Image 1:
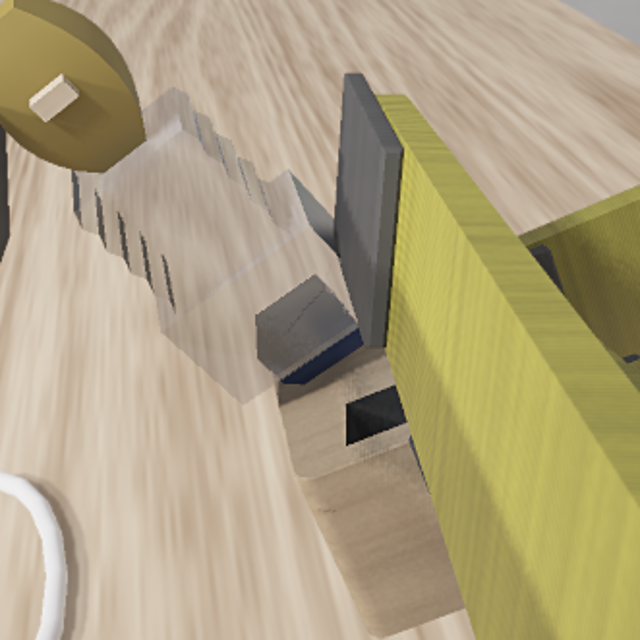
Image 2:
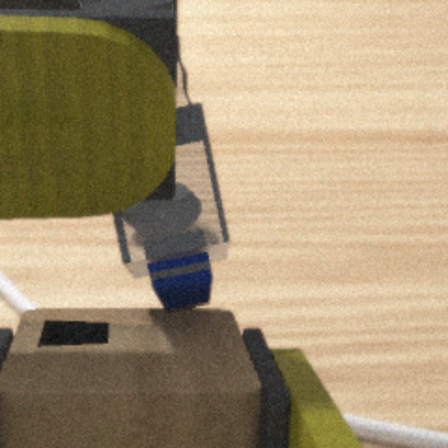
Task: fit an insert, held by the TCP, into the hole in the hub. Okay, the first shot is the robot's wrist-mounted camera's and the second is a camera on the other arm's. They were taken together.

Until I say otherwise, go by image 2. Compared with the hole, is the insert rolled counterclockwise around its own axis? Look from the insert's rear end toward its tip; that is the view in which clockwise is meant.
no

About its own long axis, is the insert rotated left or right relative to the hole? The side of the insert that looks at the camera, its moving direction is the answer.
left

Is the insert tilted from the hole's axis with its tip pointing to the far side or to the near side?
near side

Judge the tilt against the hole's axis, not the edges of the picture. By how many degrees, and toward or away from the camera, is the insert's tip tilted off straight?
17 degrees, toward the camera.

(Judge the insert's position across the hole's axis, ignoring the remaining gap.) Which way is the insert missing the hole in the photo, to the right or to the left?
It's missing it to the right.

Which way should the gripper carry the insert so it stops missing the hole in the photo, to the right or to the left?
It should carry it to the left.

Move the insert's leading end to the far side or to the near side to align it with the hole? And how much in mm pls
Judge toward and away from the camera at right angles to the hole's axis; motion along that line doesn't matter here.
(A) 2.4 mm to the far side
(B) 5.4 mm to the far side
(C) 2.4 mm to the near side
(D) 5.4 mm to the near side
D

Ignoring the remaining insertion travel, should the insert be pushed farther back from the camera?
No.

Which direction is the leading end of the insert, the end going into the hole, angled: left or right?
right
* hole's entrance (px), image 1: (392,406)
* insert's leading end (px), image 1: (328,350)
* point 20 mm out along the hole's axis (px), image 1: (337,276)
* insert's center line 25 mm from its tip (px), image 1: (220,244)
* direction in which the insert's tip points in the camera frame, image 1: [0.63, 0.63, 0.46]
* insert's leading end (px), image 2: (188,307)
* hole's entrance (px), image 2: (75,332)
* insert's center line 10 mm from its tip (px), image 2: (173,235)
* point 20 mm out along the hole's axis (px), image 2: (72,179)
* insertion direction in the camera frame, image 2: [0.00, 0.95, 0.31]
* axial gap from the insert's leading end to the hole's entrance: 2.2 mm
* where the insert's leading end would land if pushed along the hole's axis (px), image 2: (187,323)
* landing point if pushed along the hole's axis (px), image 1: (334,363)
